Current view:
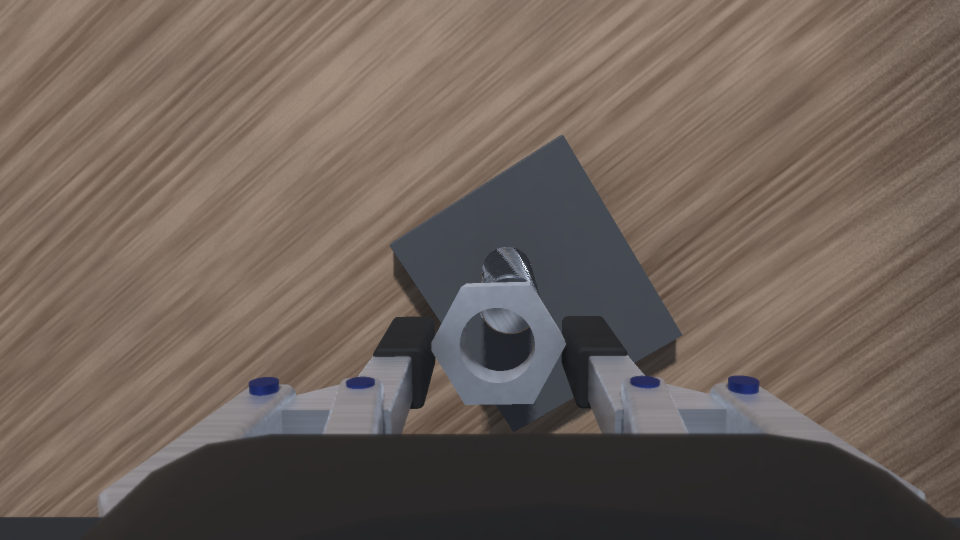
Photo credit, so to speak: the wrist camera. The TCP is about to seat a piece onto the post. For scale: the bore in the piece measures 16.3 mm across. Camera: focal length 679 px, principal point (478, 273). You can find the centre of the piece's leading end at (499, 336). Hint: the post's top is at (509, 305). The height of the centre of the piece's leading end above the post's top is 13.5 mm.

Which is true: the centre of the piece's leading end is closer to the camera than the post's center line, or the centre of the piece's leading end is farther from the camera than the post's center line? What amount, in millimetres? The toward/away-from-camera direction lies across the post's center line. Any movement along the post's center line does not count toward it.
4 mm farther
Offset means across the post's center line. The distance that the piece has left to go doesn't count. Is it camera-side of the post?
No.
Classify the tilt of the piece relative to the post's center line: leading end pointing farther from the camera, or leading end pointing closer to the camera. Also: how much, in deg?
9° farther
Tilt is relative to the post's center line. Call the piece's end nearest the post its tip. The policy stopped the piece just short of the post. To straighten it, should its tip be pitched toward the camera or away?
Its tip should be pitched toward the camera.
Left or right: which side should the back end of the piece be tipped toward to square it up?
Right
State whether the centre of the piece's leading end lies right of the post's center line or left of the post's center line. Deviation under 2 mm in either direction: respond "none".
Left
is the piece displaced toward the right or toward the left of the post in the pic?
toward the left
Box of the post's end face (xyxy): [481, 278, 538, 332]
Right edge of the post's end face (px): (538, 304)
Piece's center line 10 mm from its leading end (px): (497, 343)
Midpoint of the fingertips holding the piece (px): (498, 341)
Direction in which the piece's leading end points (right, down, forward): [0.08, -0.05, 1.00]
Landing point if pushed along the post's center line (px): (499, 320)
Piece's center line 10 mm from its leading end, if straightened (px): (500, 350)
